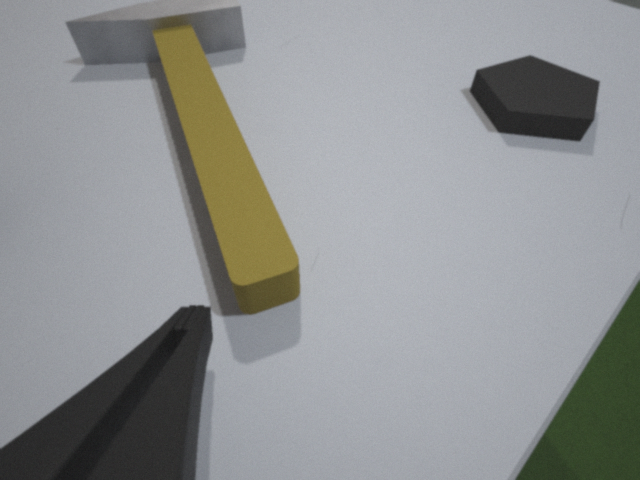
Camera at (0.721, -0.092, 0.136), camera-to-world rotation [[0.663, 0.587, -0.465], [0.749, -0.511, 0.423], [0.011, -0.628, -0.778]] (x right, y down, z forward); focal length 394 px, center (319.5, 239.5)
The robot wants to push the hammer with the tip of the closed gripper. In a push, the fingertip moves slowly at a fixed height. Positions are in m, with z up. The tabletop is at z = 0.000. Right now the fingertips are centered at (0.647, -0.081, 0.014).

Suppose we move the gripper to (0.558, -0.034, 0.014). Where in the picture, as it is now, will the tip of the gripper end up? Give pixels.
(187, 142)

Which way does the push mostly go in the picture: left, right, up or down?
up

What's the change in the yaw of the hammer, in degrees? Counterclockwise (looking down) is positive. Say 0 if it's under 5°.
0
